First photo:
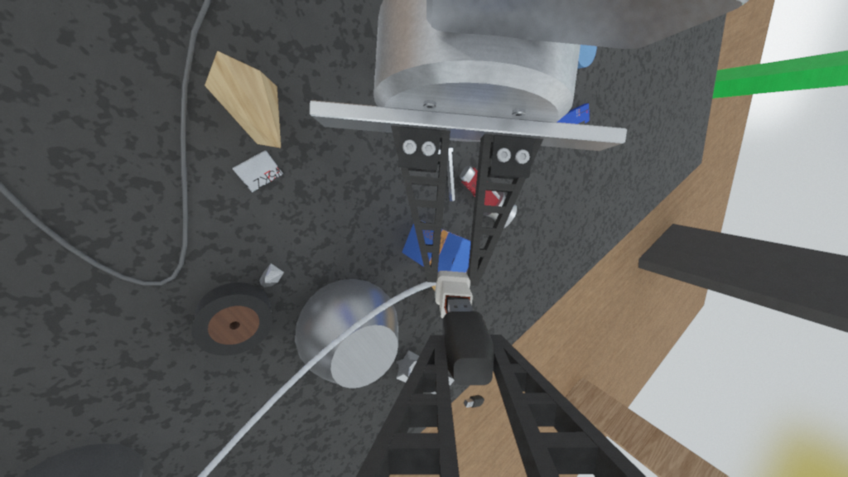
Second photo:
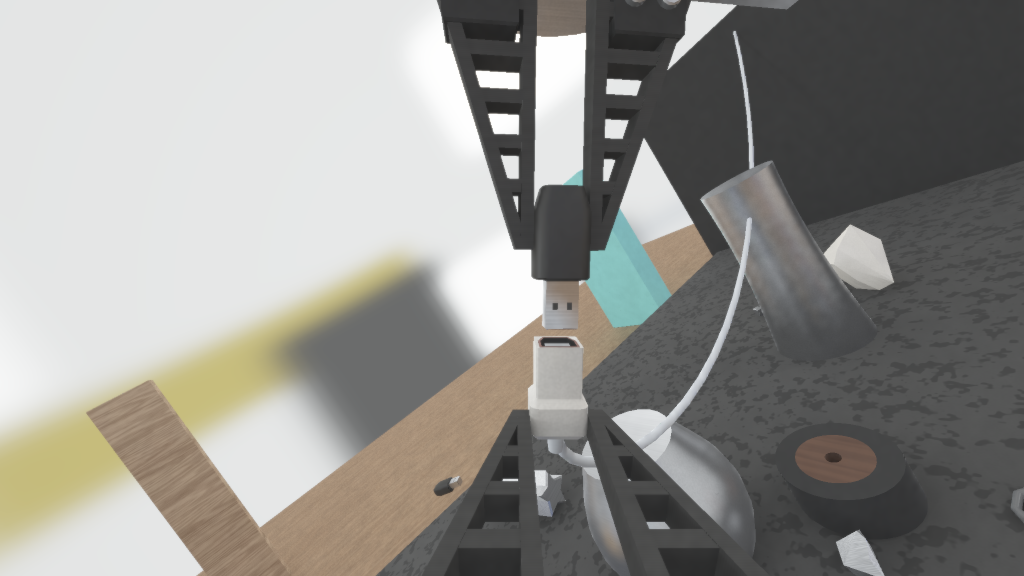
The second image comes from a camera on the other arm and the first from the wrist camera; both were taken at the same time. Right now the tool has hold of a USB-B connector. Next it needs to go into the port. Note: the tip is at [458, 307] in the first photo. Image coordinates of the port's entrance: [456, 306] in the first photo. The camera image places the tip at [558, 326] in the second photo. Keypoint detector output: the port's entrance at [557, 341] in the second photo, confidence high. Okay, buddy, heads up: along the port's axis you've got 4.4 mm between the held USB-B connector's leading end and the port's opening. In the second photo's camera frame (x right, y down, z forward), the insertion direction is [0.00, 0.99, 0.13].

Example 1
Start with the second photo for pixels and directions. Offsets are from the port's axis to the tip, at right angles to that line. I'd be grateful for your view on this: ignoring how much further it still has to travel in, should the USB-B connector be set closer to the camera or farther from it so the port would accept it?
farther

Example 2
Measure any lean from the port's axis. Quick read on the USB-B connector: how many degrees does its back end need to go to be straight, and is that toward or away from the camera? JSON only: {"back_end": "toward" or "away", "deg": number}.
{"back_end": "toward", "deg": 2}

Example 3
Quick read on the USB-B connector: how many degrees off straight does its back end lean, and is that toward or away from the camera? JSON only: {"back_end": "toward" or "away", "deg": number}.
{"back_end": "away", "deg": 2}
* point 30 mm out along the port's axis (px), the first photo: [468, 353]
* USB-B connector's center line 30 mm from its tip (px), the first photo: [470, 361]
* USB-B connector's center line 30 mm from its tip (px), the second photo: [560, 205]
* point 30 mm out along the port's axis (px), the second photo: [559, 224]
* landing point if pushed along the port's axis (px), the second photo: [558, 343]
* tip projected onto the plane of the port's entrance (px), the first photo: [457, 302]
